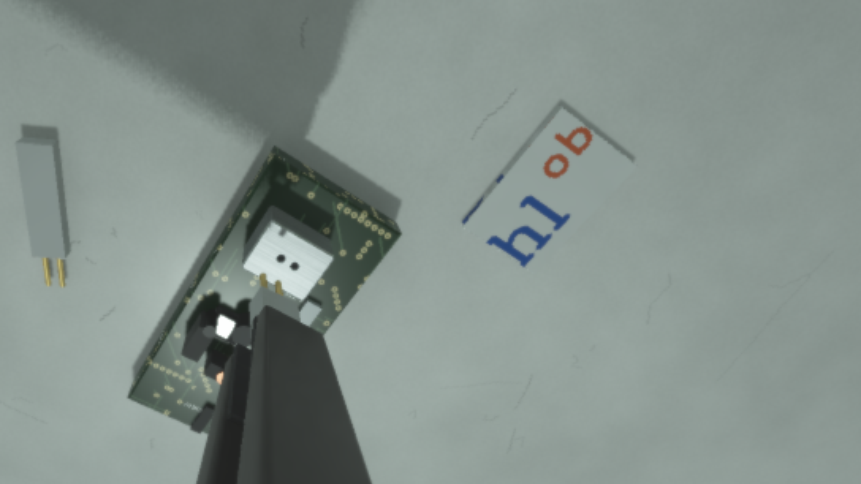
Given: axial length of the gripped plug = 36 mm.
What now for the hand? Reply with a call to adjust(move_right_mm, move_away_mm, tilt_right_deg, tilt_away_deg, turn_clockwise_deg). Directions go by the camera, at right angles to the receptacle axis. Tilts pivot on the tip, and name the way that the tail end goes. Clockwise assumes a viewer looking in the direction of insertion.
adjust(3.7, 1.3, -4, -5, 1)
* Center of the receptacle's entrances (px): x=287, y=262
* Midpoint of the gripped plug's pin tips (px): x=270, y=279
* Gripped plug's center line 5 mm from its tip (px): x=272, y=292
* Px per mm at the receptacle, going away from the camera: 4.2
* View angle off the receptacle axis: 25 degrees
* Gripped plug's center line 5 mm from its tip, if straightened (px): x=270, y=291
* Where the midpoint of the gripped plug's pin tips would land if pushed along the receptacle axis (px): x=270, y=257
